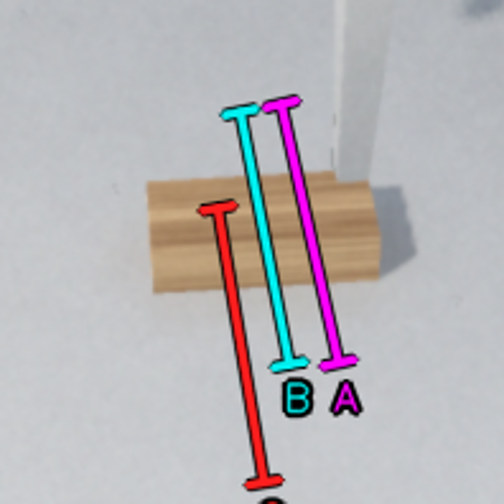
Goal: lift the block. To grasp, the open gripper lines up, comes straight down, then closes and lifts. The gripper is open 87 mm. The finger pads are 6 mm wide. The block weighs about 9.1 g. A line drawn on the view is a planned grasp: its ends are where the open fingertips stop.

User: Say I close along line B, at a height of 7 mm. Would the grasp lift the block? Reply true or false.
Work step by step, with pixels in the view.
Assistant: Open fingertips: (240, 112) and (289, 364)
Way in: clear.
The fingers overlap it by 6 mm from their tips.
Width at the pads: 23 mm
Once gripped, the pads press on it head-on.
Weight: about 9.1 g
Center of mass: (261, 230), 1 mm horizontally from the middle of where it's gripped
The pads can hold that.
Answer: true
